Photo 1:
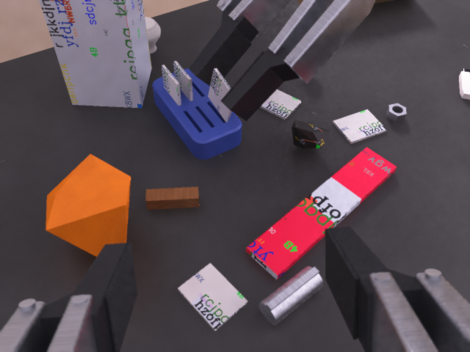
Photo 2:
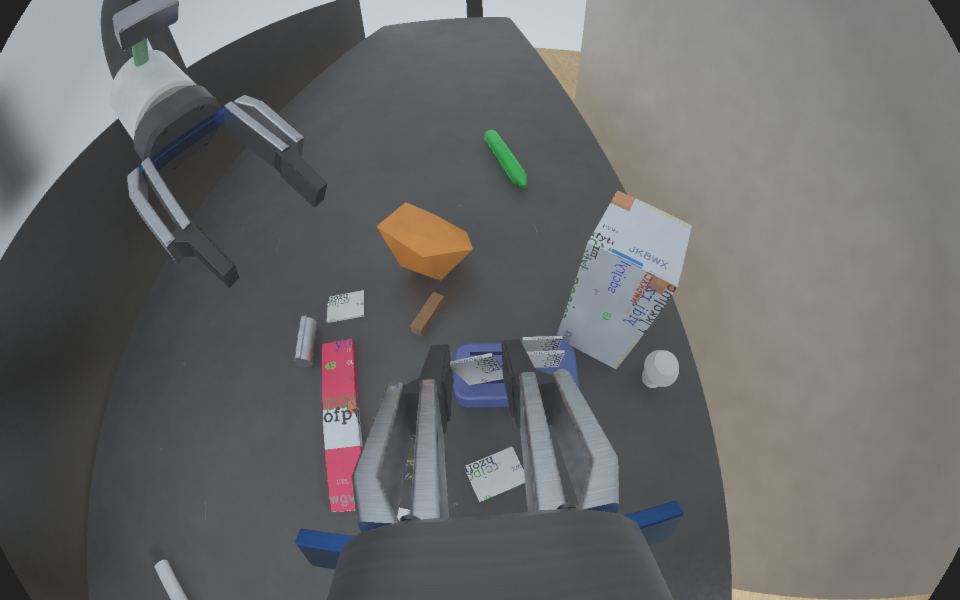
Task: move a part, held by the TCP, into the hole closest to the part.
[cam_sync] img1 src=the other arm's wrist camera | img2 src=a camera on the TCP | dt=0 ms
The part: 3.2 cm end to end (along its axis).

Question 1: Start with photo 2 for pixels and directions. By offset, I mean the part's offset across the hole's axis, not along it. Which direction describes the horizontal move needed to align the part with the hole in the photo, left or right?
Right
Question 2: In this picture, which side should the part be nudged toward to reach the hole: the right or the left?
It should be nudged toward the right.
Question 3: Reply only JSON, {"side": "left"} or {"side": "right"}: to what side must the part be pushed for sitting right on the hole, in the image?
{"side": "right"}
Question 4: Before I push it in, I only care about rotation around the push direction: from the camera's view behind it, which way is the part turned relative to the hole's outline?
Counterclockwise
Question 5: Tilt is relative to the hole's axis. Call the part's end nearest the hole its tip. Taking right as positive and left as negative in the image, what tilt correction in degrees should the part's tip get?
-17°
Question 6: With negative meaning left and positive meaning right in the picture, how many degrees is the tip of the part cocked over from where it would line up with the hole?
17°
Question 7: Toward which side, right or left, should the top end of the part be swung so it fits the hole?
right
